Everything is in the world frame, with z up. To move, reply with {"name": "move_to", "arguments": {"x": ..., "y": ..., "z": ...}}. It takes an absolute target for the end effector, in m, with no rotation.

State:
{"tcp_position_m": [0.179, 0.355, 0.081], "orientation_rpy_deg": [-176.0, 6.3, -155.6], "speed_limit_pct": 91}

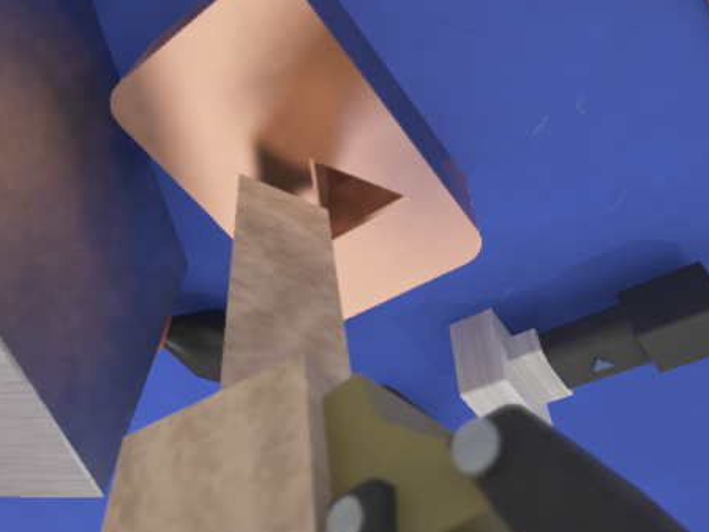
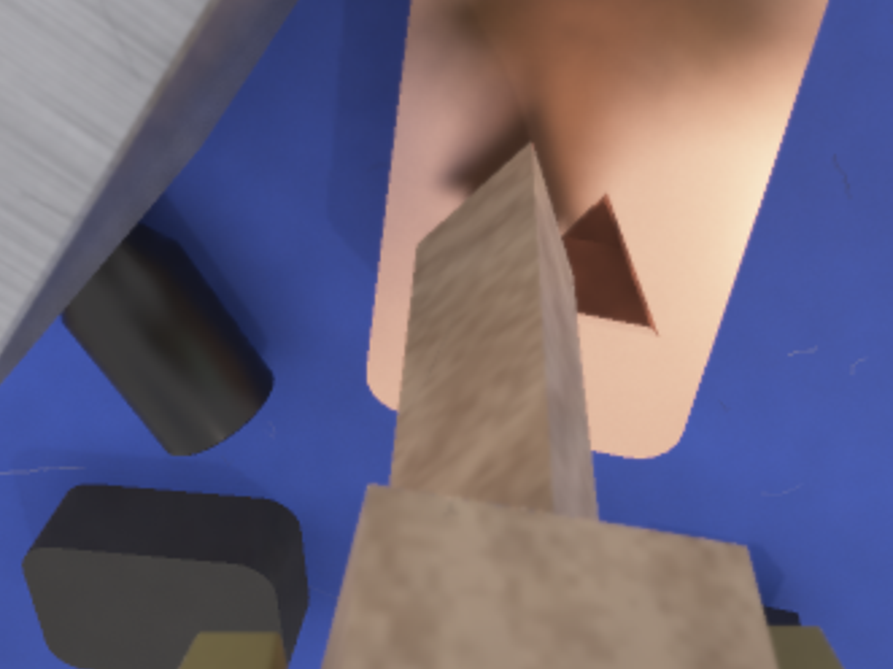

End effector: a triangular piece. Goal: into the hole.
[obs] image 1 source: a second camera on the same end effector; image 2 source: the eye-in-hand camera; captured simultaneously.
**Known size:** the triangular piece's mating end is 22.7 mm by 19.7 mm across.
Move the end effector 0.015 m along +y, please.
{"name": "move_to", "arguments": {"x": 0.179, "y": 0.370, "z": 0.081}}
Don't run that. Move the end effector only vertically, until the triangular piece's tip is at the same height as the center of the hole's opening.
{"name": "move_to", "arguments": {"x": 0.179, "y": 0.355, "z": 0.073}}
